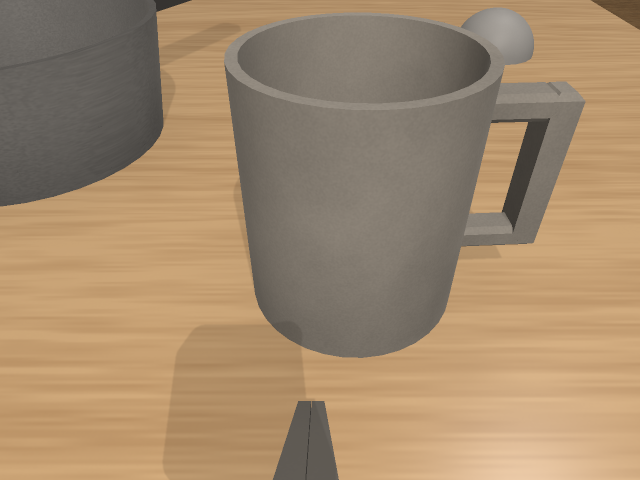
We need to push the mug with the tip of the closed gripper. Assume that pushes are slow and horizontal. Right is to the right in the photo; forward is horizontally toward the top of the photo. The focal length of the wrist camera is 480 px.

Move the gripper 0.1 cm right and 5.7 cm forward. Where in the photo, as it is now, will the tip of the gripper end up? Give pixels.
(317, 272)

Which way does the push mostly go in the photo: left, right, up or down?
up

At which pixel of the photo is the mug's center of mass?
(372, 199)

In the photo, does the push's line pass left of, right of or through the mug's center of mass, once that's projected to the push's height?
Left of it

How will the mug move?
It slides, and turns clockwise by about 20° (seen from above).

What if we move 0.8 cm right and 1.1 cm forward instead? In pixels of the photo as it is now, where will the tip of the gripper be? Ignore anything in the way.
(340, 380)

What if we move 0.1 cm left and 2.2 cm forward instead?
(308, 350)
